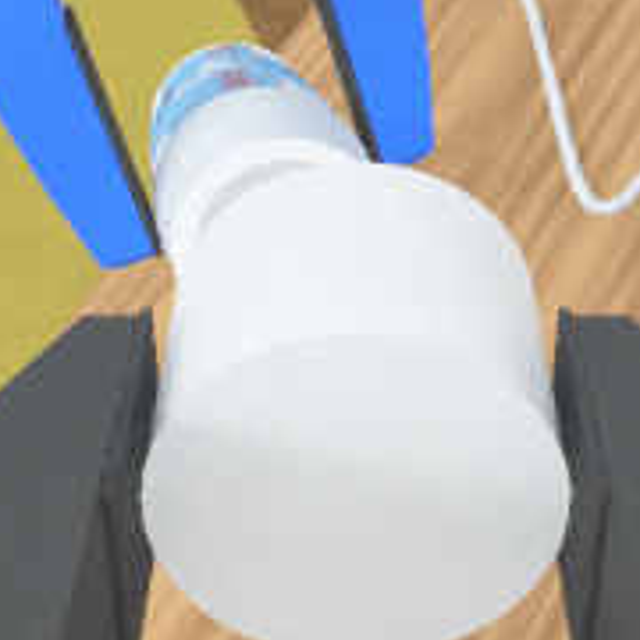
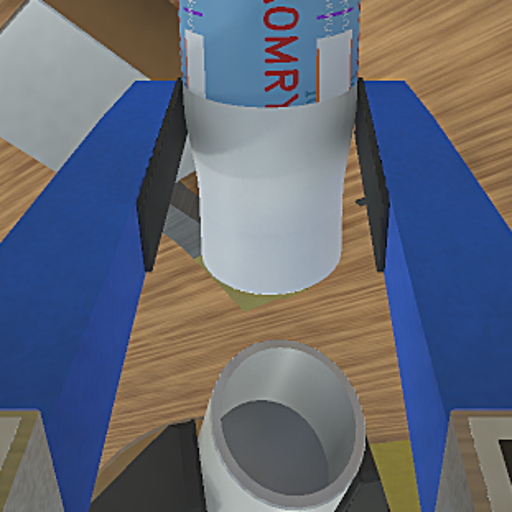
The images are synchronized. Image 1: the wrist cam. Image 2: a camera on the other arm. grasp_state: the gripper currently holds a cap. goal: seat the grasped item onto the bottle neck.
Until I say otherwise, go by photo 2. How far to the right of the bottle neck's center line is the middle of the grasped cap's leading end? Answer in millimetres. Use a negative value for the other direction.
2.8
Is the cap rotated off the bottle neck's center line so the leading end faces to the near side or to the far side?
near side
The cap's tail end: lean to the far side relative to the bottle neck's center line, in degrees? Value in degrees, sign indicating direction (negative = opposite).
16.4
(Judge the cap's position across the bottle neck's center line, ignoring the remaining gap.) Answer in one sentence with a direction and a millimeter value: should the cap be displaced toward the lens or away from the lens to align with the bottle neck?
It should be displaced 1.0 mm away from the lens.
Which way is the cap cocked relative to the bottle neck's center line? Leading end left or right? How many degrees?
13.0° right
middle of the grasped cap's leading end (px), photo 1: (355,317)
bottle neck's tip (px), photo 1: (287,251)
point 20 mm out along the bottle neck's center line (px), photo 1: (308,301)
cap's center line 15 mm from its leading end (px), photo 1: (355,440)
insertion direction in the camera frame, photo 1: [-0.14, -0.22, 0.97]
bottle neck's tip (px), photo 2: (271,249)
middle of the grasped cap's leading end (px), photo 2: (289,414)
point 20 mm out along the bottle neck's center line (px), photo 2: (272,351)
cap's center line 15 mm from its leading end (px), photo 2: (270,456)
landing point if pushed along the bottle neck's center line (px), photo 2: (289,253)
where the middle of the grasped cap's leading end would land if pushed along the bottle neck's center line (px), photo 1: (310,232)
